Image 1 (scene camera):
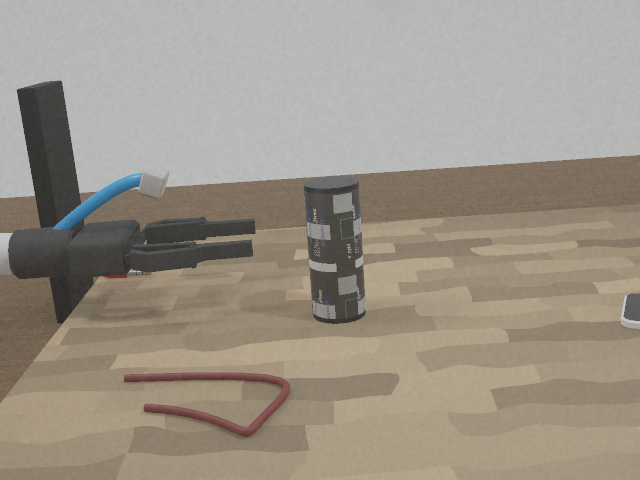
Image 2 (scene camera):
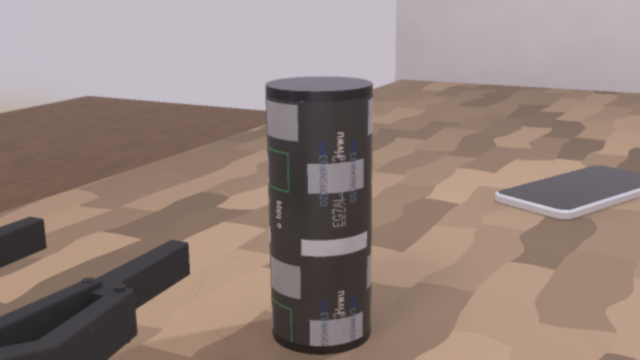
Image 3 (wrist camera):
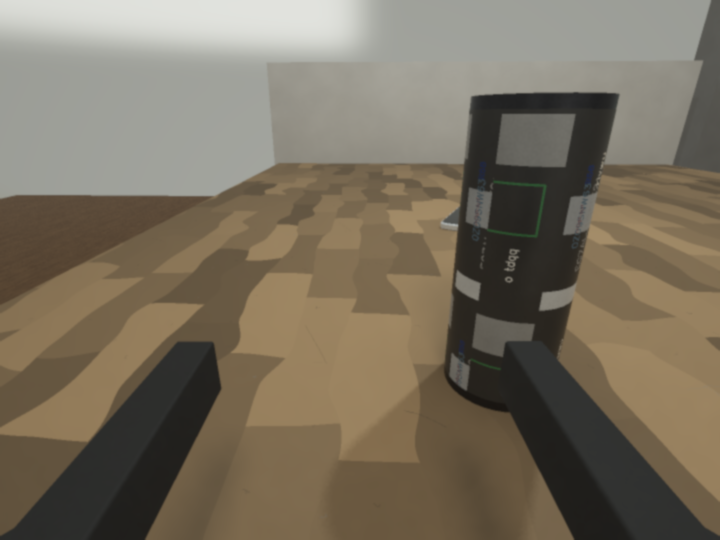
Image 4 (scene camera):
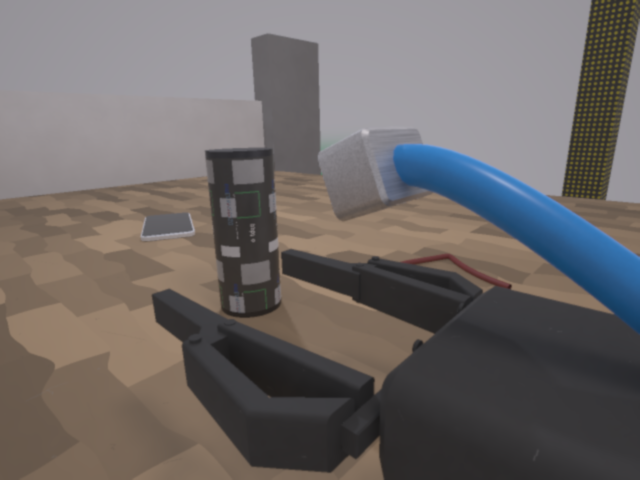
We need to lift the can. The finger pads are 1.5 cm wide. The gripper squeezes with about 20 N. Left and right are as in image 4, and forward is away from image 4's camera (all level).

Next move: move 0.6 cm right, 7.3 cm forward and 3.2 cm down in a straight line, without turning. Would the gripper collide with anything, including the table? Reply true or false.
false
